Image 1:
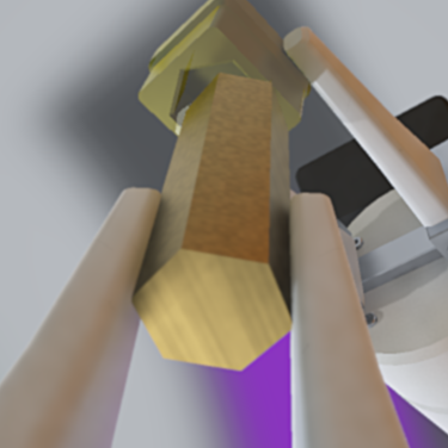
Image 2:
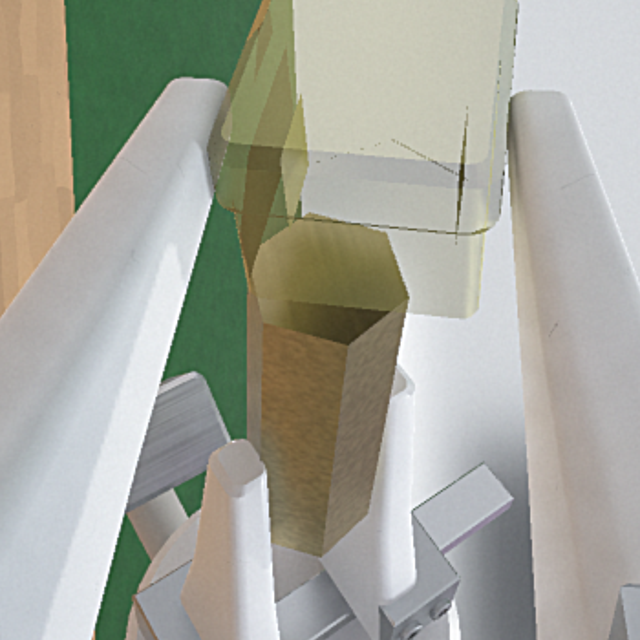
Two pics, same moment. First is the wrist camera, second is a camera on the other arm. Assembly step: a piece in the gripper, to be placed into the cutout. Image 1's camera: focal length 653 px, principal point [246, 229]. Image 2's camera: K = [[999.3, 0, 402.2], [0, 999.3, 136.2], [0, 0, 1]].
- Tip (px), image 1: [237, 119]
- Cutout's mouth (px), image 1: [219, 107]
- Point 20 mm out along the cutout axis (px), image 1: [203, 152]
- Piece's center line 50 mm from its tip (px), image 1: [219, 258]
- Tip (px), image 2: [327, 275]
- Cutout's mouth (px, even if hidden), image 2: [379, 209]
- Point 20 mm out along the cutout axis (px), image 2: [382, 308]
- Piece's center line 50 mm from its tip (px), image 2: [310, 461]
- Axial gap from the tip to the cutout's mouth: 12 mm
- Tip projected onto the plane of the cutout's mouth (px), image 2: [321, 213]
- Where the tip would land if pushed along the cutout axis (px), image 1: [244, 94]
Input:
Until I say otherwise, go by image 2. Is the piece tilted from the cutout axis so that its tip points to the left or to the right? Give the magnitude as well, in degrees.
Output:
Right, 7°
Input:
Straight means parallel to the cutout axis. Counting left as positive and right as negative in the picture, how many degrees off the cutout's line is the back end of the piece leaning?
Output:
7°
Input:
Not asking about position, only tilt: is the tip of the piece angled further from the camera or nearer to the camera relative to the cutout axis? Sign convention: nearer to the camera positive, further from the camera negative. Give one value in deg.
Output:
1
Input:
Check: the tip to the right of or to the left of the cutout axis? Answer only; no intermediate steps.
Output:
Left
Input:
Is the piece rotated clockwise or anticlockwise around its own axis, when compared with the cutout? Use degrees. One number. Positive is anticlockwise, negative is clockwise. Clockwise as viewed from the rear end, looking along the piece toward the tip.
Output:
-24
